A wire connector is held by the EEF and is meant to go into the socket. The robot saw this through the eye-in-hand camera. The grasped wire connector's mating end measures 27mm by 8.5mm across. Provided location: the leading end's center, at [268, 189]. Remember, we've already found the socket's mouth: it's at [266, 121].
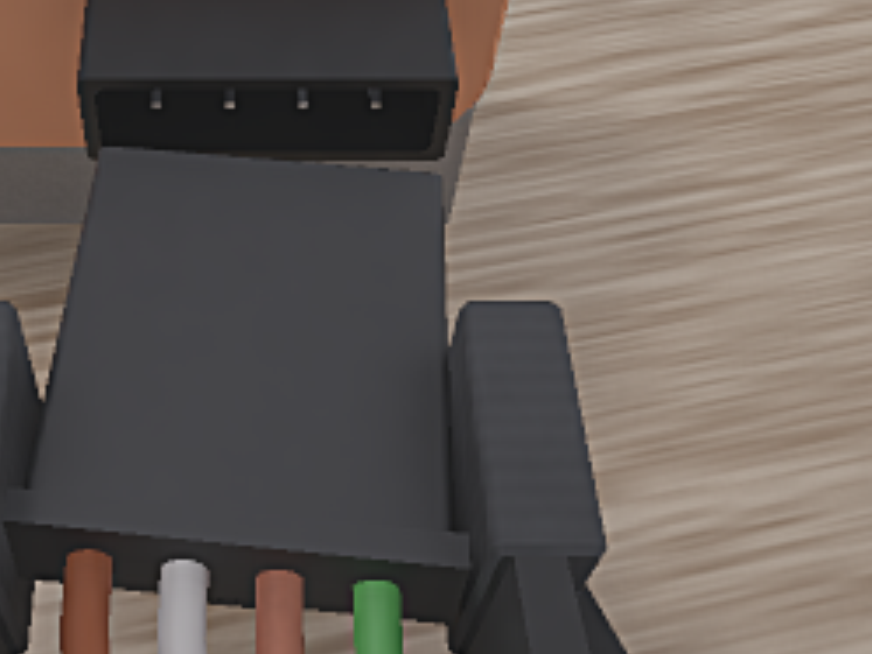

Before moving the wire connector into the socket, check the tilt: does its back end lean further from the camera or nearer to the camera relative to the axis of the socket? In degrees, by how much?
nearer, 5 deg

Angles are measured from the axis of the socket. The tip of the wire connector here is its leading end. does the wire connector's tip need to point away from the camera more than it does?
no

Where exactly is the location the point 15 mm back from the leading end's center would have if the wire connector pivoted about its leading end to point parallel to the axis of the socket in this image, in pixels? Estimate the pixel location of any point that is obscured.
[272, 372]

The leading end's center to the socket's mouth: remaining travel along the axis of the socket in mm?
5 mm

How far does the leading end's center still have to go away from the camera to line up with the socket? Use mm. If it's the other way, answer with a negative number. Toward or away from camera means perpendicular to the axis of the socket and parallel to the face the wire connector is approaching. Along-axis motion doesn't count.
-3

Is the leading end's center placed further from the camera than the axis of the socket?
yes

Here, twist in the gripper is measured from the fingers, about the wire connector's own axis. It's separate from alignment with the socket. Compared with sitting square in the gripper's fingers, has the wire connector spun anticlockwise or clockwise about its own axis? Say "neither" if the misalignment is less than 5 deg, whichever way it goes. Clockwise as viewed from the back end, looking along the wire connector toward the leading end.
neither

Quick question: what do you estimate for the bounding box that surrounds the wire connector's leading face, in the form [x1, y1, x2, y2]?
[98, 142, 444, 234]

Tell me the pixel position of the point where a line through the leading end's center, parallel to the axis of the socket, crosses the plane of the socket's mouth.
[267, 139]

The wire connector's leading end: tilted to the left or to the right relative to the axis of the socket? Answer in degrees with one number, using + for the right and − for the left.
5

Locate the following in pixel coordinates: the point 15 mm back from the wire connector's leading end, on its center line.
[252, 364]

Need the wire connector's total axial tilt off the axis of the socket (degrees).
7 deg
